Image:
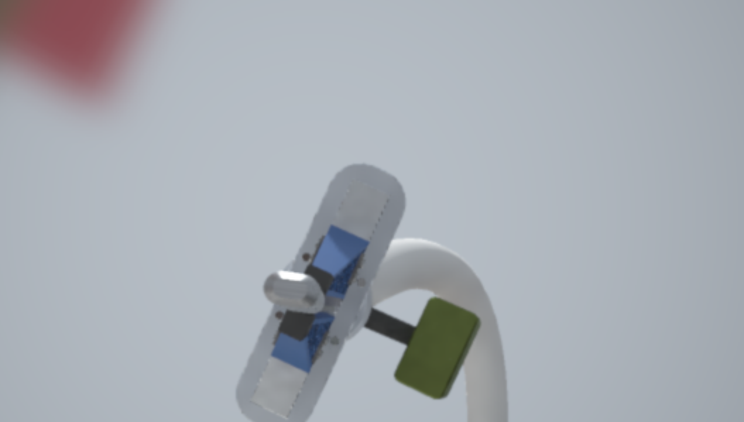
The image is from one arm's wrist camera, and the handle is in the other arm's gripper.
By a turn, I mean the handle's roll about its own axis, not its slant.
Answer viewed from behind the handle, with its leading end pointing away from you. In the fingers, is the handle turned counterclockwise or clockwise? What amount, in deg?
17 deg clockwise
